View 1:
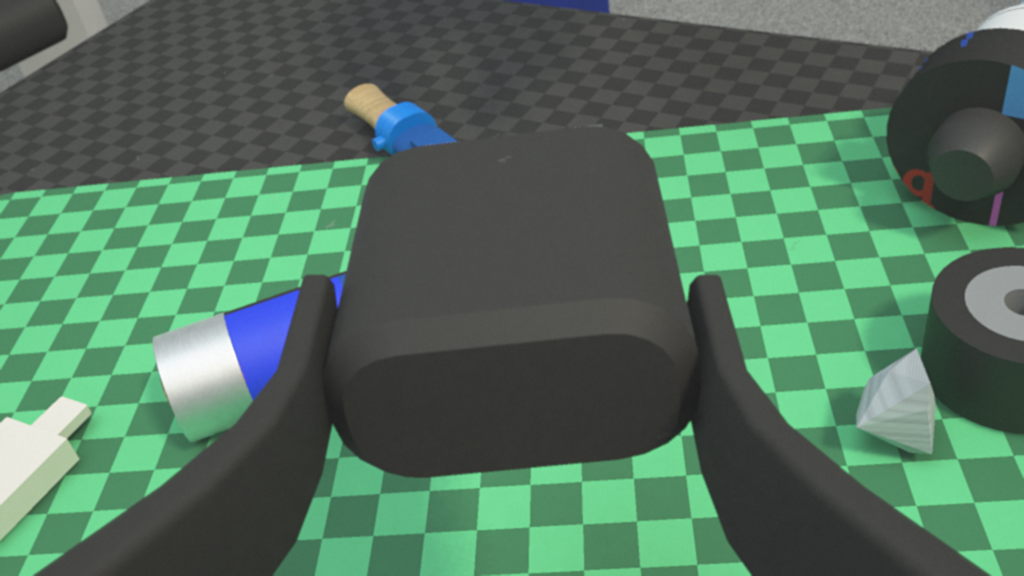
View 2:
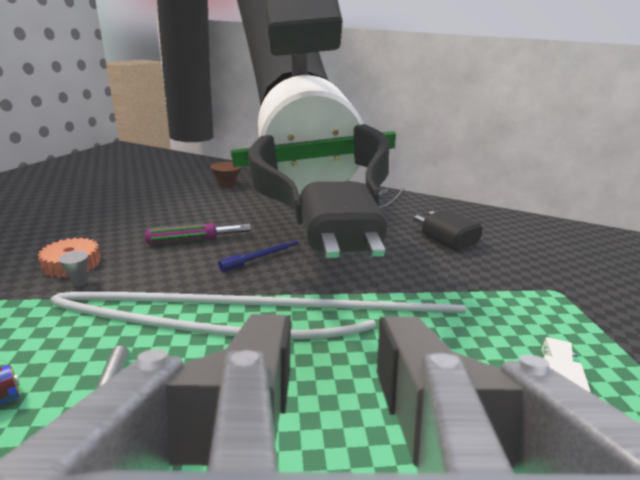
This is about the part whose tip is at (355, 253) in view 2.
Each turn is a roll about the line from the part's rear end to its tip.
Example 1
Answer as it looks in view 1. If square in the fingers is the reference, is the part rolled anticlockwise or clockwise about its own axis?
Anticlockwise
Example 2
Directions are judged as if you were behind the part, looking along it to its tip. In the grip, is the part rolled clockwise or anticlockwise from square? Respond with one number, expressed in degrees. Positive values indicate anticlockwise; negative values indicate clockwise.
8
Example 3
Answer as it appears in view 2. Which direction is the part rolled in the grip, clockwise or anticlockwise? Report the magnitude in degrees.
8° clockwise
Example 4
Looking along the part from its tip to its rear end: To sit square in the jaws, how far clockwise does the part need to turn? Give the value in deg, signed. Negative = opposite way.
-8
